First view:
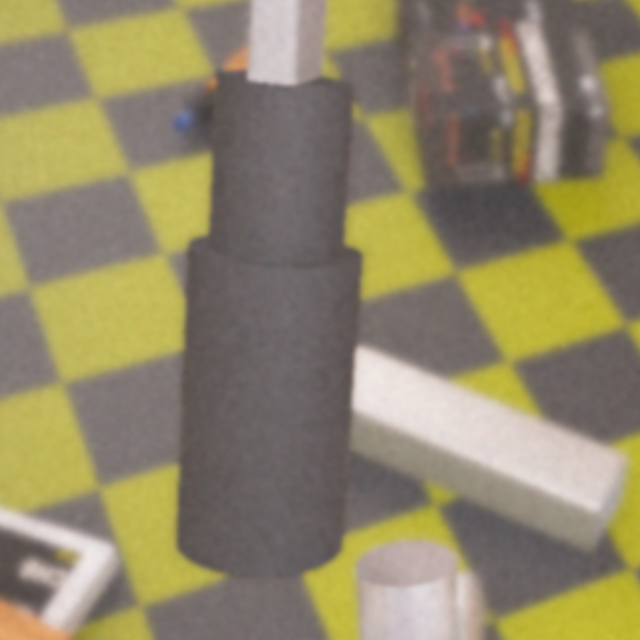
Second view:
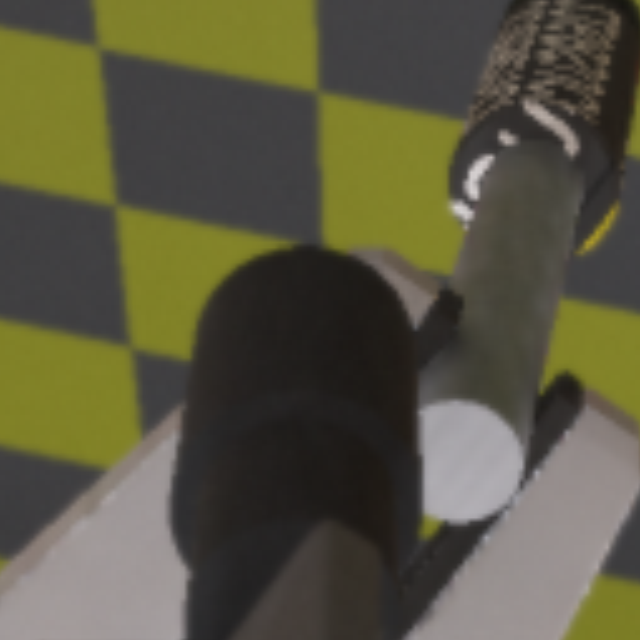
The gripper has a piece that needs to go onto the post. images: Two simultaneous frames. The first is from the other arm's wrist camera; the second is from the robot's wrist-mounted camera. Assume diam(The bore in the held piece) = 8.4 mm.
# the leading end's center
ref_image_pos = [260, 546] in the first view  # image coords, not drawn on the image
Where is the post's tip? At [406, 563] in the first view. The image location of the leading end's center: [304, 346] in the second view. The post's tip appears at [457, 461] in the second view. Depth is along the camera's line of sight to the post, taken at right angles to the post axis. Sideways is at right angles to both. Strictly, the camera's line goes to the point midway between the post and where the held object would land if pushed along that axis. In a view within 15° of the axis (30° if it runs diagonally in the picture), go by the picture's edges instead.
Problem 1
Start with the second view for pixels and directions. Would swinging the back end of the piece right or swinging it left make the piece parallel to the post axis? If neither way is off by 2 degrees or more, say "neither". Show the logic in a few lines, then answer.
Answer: Leading end at [304, 346]
30 mm back along its center line: [295, 554]
If it were straight, that would be at [209, 555]
The difference has a component of 80.7 px right
At about 20.17 px/mm, that's 80.7 / 20.17 = 4.0 mm
Its back end leans asin(4.0 / 30) = 8° that way, so its leading end points left
Final answer: left
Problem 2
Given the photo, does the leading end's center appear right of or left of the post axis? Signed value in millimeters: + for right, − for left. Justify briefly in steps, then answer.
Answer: Leading end at [304, 346], post at [457, 461]
Gap along the axis ≈ 1.0 mm
Pushed straight on, it lands at [307, 341]
Its miss has a component of 182.2 px left
Scale that way ≈ 16.52 px/mm
Offset = 182.2 / 16.52 = 11.0 mm
Final answer: -11.0
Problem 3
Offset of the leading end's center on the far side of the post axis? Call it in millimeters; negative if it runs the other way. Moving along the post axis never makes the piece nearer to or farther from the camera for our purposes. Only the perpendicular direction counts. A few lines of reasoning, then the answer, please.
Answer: The second view: leading end at [304, 346], post at [457, 461]
The first view: leading end at [260, 546], post at [406, 563]
Let g be the gap along the axis, d the offset away from the second view's camera, and s the offset to the right in the second view
s ≈ -11.0 mm
In the second view it looks -4.3 mm out along the axis: 0.4 g + 0.91 d + 0.07 s = -4.3
In the first view it looks 2.3 mm out along the axis: 0.89 g - 0.45 d + 0.05 s = 2.3
Solving: g = 1.0 mm, d = -4.3 mm
Final answer: -4.3
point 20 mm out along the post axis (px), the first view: [392, 323]
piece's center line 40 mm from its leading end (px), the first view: [288, 37]
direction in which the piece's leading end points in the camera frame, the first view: [-0.11, 0.96, 0.24]
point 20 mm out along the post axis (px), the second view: [418, 603]
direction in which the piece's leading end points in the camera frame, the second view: [-0.14, -0.26, 0.95]
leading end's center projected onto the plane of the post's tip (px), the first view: [261, 557]
